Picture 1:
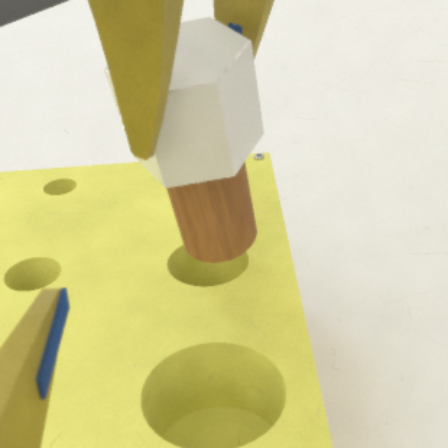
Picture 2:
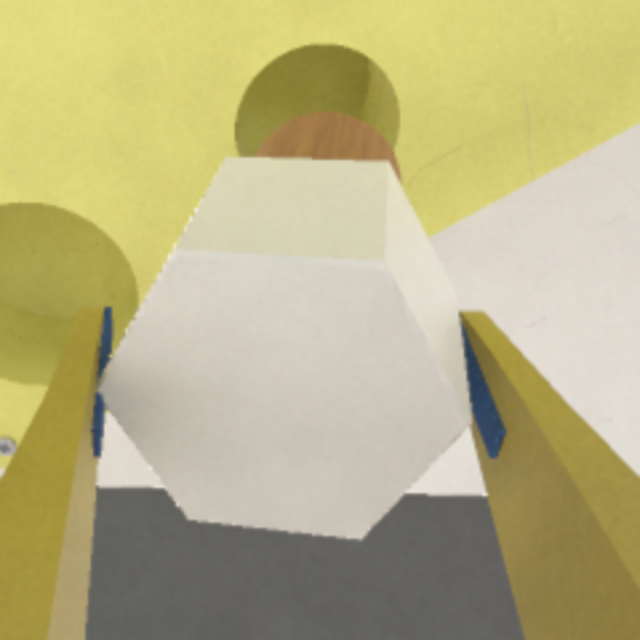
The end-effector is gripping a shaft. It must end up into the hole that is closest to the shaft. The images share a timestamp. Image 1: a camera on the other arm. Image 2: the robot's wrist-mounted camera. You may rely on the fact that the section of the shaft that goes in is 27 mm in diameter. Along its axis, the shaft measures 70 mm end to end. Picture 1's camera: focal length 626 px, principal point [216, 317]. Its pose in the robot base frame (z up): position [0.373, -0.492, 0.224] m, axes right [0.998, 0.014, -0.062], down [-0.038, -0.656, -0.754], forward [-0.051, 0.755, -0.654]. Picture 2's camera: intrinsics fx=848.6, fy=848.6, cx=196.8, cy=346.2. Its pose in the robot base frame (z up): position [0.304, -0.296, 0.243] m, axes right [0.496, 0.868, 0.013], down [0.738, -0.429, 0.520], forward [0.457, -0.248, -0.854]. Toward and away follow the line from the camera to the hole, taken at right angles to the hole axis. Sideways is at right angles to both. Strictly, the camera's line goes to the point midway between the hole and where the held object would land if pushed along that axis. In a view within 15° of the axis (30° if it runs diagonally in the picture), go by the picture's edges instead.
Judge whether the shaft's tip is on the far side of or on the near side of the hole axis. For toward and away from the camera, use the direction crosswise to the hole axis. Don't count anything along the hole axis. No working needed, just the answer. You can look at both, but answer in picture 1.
near side
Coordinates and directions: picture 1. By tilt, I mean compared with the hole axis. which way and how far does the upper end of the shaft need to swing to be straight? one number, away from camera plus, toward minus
+10°
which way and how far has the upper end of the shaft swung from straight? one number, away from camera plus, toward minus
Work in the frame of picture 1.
-10°
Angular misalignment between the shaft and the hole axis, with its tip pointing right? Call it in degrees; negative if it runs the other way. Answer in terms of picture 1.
7
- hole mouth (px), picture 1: [207, 261]
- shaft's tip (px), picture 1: [219, 235]
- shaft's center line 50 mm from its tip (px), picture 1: [191, 115]
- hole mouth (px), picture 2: [317, 129]
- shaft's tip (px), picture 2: [323, 187]
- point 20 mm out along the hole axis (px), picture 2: [333, 165]
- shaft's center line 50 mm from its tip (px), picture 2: [293, 321]
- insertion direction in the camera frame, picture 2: [-0.01, -0.52, 0.85]
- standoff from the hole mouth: 14 mm
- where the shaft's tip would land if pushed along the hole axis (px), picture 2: [313, 161]
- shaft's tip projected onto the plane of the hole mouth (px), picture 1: [222, 265]
